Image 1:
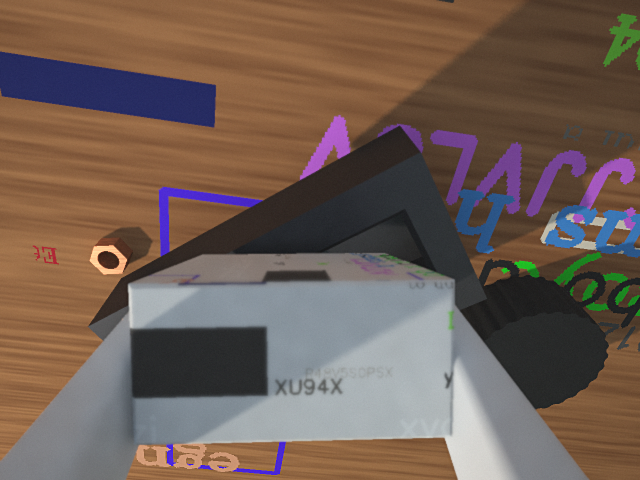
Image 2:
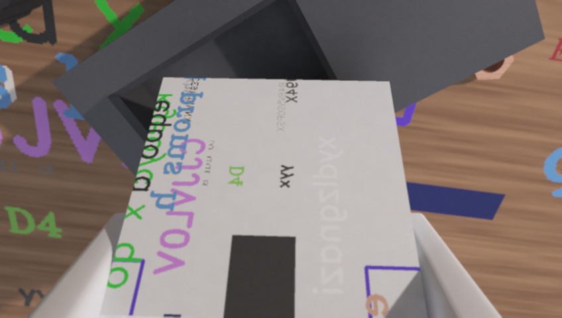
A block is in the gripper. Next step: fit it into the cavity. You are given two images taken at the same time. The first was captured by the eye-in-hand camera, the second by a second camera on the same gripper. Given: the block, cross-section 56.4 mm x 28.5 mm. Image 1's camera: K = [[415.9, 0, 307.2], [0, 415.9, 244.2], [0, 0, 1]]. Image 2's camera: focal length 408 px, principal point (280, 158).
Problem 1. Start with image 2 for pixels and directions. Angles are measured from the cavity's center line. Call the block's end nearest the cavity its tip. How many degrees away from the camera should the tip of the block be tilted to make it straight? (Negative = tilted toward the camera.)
25.9°
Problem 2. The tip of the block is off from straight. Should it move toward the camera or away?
away
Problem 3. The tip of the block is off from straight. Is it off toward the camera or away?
toward
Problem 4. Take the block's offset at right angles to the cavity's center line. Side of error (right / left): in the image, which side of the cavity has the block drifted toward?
Right
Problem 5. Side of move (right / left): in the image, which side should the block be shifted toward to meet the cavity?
Left
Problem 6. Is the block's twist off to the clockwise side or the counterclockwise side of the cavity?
clockwise
